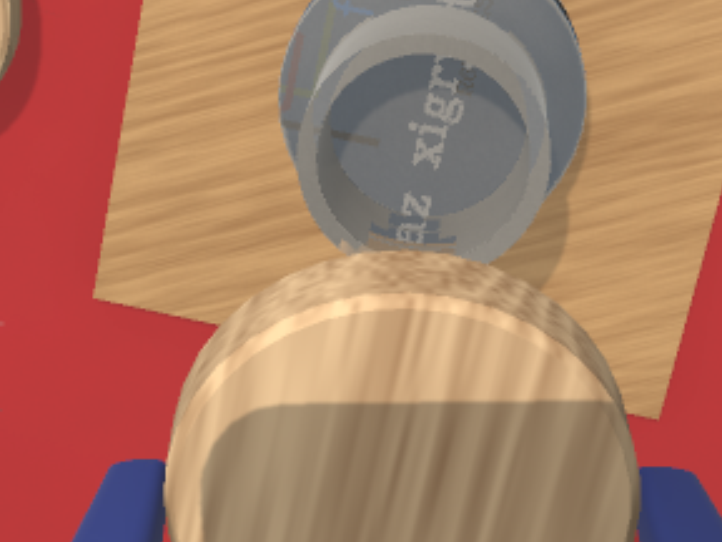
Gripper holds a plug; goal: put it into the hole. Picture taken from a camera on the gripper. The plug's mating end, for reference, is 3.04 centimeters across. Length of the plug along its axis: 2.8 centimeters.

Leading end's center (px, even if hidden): (394, 361)
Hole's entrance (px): (422, 159)
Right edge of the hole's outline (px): (530, 163)
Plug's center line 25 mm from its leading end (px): (399, 491)
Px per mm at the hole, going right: 6.9
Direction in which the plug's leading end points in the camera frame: [0.08, -0.45, 0.89]
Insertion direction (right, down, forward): [0.15, -0.30, 0.94]

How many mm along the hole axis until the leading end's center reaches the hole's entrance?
Can't tell exactly from nearly end-on: probably 82 to 112 mm. A side view would settle it.
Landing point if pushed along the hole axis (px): (422, 160)

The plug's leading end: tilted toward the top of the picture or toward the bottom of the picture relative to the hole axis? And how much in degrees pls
Up, 10°

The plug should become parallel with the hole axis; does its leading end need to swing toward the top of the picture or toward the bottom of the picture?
Down

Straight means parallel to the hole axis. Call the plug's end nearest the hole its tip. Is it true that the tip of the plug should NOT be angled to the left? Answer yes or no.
yes

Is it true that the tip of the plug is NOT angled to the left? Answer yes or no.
no
